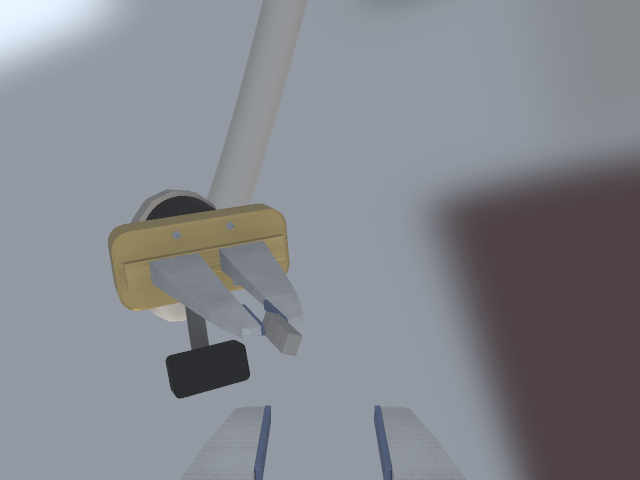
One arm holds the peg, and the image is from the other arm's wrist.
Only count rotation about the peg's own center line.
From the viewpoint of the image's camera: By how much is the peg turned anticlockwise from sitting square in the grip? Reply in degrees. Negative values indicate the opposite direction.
-25
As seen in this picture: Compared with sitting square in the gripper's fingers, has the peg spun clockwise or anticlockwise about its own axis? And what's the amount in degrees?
Clockwise, 25°
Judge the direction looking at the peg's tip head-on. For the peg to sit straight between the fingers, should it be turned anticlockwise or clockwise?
Anticlockwise
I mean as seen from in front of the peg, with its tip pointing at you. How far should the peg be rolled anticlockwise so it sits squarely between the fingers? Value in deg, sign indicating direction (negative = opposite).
+25
